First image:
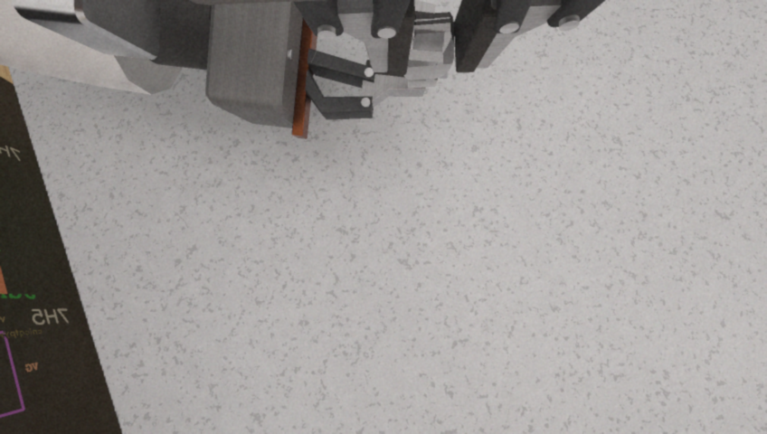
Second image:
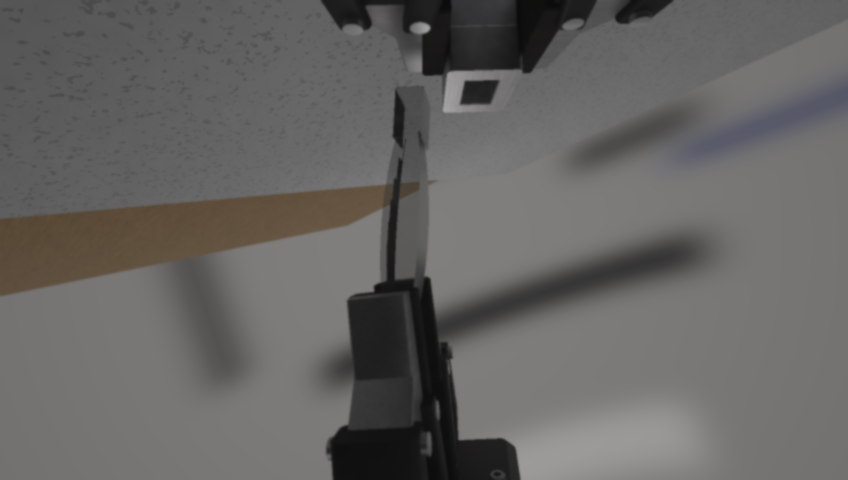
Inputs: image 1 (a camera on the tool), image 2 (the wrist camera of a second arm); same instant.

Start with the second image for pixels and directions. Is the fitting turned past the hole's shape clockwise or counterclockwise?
counterclockwise

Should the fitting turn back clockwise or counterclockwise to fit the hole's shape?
clockwise

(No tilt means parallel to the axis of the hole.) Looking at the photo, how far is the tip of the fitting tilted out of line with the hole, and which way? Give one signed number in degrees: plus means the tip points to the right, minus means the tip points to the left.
4.9°

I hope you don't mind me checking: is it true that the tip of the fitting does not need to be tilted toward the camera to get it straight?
Yes

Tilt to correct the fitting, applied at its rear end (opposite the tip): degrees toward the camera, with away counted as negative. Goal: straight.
3.1°

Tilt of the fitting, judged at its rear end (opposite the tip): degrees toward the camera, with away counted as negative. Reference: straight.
-3.1°

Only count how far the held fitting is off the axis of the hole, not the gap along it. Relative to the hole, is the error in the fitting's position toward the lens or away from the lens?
Toward the lens

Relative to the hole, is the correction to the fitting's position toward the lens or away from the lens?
Away from the lens

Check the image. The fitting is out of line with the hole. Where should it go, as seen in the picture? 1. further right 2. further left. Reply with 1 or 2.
1

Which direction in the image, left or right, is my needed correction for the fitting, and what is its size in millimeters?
Right, 19.1 mm
